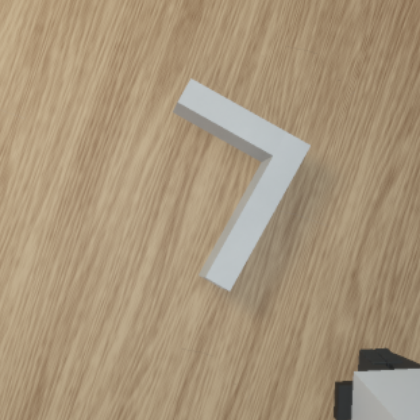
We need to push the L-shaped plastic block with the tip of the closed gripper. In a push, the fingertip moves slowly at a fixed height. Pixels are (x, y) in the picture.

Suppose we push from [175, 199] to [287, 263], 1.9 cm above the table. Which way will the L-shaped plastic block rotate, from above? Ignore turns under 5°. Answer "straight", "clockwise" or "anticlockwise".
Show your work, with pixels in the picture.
In the picture, it goes mostly right.
The center of mass is at [242, 176].
The push's line passes below the center of mass.
Pushing right, below the center of mass, turns it counterclockwise.
Answer: anticlockwise
